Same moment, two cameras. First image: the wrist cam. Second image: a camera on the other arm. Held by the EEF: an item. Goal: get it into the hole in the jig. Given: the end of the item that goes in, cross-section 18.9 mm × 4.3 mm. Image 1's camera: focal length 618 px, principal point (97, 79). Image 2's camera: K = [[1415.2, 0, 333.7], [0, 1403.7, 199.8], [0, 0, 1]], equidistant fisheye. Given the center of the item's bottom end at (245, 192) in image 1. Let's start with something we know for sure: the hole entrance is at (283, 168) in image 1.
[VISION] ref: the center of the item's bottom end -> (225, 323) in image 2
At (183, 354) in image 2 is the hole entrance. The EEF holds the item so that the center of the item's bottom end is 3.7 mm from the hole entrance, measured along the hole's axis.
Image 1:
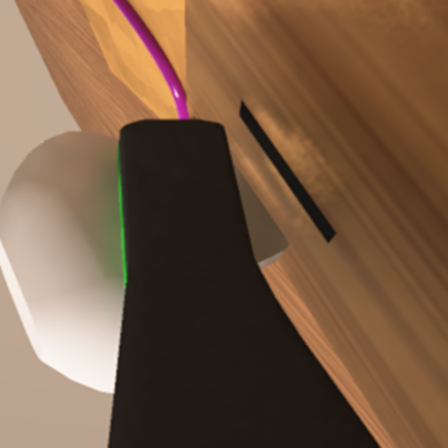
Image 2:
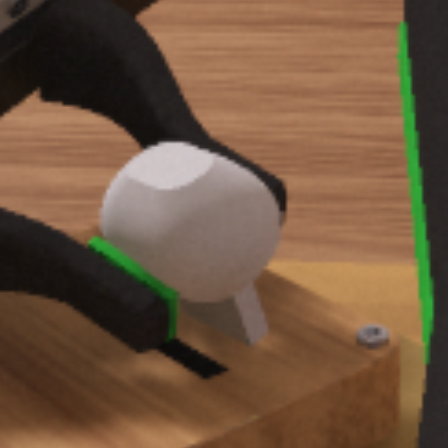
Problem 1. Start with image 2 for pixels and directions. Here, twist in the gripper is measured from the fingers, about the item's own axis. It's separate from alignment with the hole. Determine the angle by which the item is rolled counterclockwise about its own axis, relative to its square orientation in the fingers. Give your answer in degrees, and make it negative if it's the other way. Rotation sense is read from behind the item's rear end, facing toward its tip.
-9
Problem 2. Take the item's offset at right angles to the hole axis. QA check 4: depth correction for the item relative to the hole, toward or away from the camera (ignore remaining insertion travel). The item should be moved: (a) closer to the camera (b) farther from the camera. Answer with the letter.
a
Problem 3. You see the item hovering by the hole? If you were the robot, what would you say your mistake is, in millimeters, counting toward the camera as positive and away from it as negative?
-3.2 mm
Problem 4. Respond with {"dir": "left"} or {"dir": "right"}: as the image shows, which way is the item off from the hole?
{"dir": "right"}
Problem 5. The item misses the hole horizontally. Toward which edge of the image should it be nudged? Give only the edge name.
left
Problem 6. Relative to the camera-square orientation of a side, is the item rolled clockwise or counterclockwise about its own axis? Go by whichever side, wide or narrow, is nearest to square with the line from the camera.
counterclockwise
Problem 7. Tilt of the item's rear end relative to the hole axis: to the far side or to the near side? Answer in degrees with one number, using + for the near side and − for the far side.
9
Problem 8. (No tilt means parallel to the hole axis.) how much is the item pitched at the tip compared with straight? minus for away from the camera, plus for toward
-9°
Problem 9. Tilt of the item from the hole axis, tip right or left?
right
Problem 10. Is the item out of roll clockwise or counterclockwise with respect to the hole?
counterclockwise
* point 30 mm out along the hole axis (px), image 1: (67, 283)
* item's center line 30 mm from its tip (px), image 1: (42, 281)
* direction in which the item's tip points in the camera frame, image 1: [0.89, -0.30, 0.33]
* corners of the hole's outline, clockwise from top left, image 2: (138, 339), (162, 329), (230, 369), (205, 380)
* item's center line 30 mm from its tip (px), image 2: (175, 181)
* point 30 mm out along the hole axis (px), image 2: (168, 194)
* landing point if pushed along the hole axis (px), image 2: (227, 341)
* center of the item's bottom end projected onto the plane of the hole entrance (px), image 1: (268, 179)
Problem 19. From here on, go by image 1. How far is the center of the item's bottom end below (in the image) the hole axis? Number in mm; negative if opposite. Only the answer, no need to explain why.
0.3
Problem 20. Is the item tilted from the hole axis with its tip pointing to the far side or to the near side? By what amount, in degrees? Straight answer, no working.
far side, 15 degrees
